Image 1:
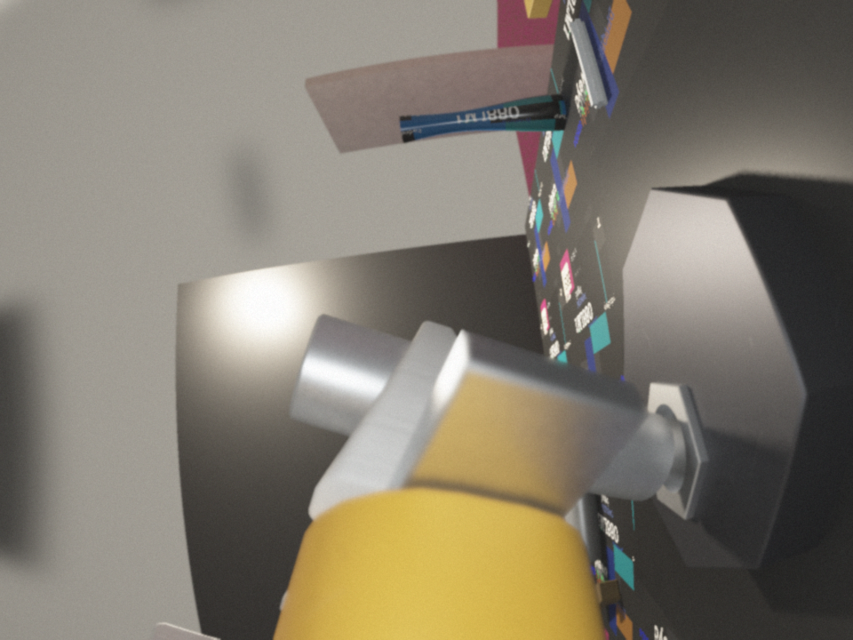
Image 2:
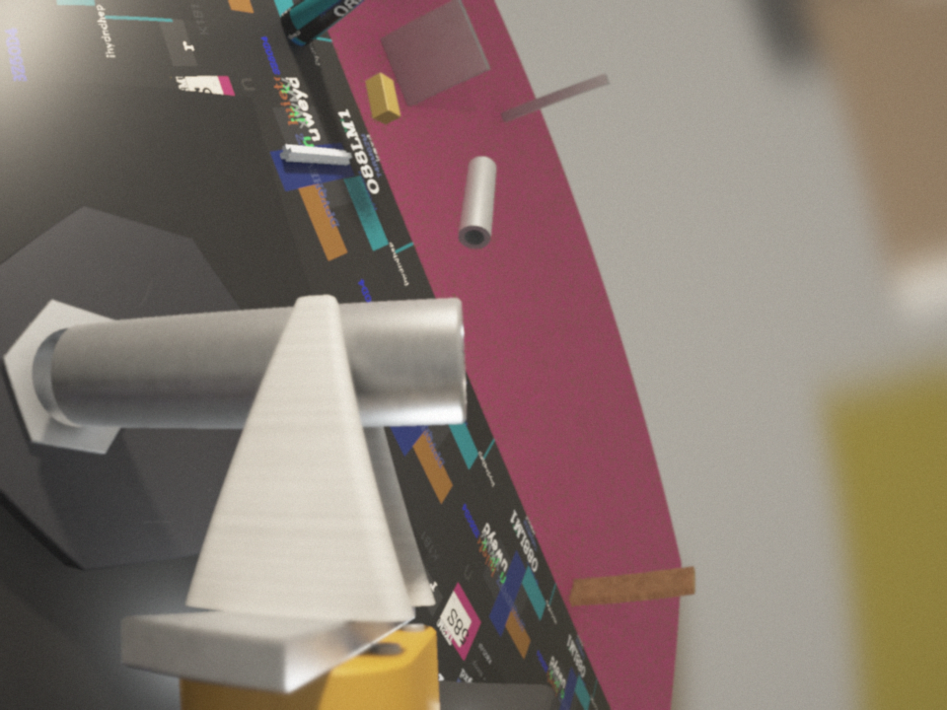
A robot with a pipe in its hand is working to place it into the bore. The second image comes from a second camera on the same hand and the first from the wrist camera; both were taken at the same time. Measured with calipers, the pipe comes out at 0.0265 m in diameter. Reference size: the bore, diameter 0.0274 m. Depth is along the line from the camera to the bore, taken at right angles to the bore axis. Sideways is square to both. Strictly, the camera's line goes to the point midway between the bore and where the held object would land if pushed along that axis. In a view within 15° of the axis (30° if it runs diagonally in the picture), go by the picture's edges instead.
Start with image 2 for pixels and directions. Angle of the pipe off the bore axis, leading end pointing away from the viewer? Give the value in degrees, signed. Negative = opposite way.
-21
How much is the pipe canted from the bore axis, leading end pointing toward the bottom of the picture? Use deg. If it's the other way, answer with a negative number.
-20
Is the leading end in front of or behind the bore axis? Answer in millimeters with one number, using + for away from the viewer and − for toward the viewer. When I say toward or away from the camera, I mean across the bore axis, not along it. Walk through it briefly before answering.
Image 2: leading end at (83, 375), bore at (76, 376)
Image 1: leading end at (644, 457), bore at (667, 448)
Let g be the gap along the axis, d the offset away from image 2's camera, and s the offset downward in image 2
s ≈ 0.8 mm
In image 2 it looks 2.1 mm out along the axis: 0.4 g + 0.92 d - 0.01 s = 2.1
In image 1 it looks 7.3 mm out along the axis: 0.93 g - 0.03 d - 0.36 s = 7.3
Solving: g = 8.1 mm, d = -1.2 mm
Answer: -1.2
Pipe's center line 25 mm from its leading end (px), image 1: (575, 441)
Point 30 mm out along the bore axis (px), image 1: (572, 464)
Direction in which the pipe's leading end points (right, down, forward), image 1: [0.94, 0.30, 0.16]
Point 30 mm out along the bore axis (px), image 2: (118, 351)
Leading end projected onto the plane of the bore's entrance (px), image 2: (74, 380)
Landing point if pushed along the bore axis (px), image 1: (669, 452)
